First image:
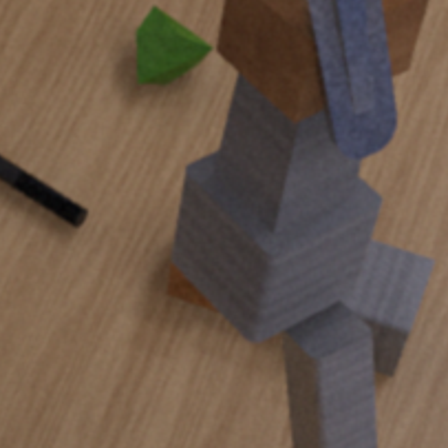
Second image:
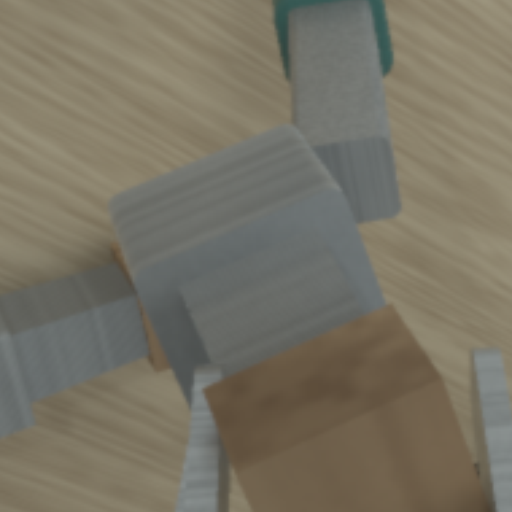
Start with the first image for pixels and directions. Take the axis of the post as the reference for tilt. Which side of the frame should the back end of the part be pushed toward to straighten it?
Left
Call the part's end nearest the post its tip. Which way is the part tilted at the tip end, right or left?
Left
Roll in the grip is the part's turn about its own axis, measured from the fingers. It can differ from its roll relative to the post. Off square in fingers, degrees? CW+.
-16°
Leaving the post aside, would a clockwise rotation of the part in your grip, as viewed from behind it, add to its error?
No
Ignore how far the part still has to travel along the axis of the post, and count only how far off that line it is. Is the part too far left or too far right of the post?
left
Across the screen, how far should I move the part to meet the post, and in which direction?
9.5 mm to the right
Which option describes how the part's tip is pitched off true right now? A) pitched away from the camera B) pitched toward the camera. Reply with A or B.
A
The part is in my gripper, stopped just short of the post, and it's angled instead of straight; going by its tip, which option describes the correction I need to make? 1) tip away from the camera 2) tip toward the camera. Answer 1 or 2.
2
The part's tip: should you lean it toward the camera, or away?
toward
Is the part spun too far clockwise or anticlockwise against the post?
anticlockwise
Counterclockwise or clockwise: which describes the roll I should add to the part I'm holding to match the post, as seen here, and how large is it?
Clockwise, 8°.
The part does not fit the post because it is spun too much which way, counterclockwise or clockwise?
counterclockwise
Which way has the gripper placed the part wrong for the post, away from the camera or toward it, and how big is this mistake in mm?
Away from the camera, 10.8 mm.
